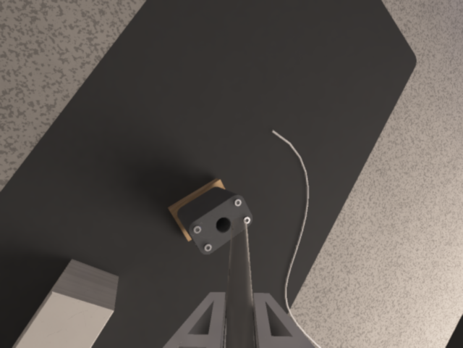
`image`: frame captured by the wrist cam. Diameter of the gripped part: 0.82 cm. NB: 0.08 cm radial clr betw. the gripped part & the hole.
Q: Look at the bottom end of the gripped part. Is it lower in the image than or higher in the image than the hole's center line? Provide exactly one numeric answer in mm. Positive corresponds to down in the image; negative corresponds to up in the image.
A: -8
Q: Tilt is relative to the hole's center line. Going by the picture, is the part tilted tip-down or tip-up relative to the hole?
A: tip-up
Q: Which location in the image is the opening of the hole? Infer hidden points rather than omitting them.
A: x=223, y=224
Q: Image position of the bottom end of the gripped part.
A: x=239, y=223
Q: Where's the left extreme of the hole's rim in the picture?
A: x=216, y=225
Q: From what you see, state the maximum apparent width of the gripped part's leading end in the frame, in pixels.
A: 13
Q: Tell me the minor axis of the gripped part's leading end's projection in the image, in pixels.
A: 12
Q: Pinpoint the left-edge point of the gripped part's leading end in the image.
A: x=232, y=223
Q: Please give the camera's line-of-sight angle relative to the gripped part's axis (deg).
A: 25.0
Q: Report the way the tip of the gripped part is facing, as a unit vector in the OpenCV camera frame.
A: [0.03, -0.23, 0.97]
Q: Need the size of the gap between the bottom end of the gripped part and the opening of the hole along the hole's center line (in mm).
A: 27
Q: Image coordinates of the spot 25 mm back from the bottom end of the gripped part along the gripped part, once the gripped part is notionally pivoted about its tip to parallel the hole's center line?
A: x=263, y=239
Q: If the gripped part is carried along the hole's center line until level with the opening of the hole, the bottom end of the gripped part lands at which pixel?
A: x=222, y=212
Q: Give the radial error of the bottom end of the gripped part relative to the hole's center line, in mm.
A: 9
